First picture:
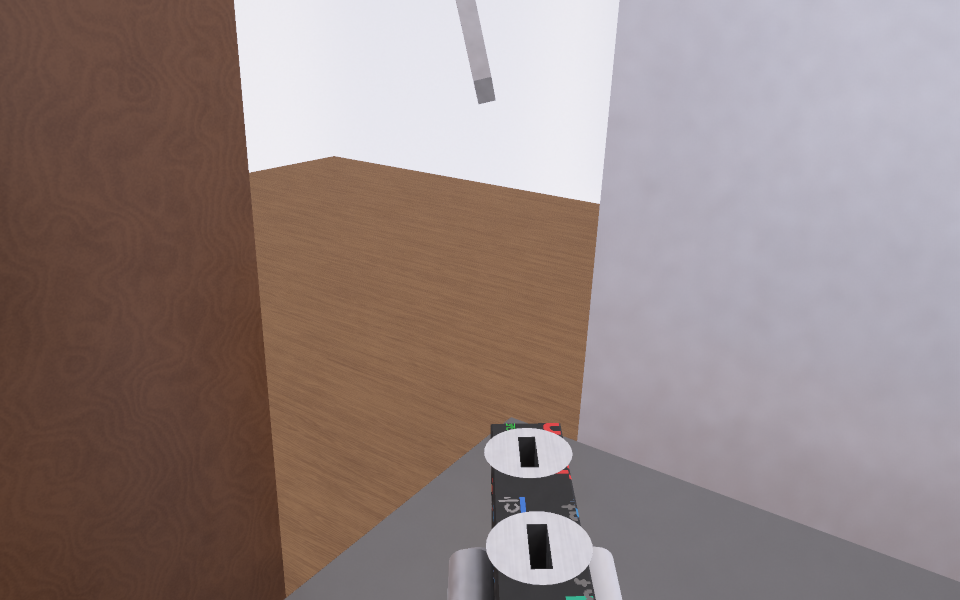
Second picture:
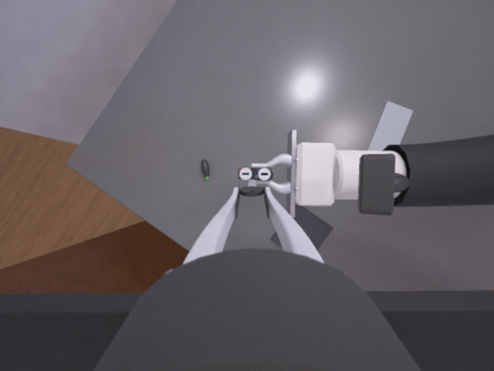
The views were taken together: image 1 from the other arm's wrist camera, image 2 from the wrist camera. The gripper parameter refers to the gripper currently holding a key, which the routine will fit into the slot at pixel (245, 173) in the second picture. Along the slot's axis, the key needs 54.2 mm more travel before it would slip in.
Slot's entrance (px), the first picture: (528, 451)
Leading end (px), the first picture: (486, 101)
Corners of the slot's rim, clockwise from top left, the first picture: (517, 437), (535, 436), (539, 467), (520, 467)
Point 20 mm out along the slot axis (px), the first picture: (529, 335)
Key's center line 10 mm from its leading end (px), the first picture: (467, 13)
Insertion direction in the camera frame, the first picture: [0.01, 0.93, 0.37]
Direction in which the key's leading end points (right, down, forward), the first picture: [0.22, 0.90, 0.38]
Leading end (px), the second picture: (251, 180)
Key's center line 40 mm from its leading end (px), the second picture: (251, 193)
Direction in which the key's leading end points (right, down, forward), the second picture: [0.02, -0.26, 0.97]
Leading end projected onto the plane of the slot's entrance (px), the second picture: (251, 179)
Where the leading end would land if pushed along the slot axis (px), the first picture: (490, 479)

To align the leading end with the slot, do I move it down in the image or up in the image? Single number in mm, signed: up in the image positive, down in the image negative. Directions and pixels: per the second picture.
6.1

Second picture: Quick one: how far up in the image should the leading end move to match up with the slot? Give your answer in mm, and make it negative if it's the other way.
6.1

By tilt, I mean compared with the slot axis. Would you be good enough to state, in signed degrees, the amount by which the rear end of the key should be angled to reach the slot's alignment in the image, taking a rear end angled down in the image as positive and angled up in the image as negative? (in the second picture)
-12°

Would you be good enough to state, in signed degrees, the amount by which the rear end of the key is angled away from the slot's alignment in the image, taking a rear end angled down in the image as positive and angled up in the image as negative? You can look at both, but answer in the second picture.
+12°

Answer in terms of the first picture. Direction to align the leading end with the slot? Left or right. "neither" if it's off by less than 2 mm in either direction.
Right

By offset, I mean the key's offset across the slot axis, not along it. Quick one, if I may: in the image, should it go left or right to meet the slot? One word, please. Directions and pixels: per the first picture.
right
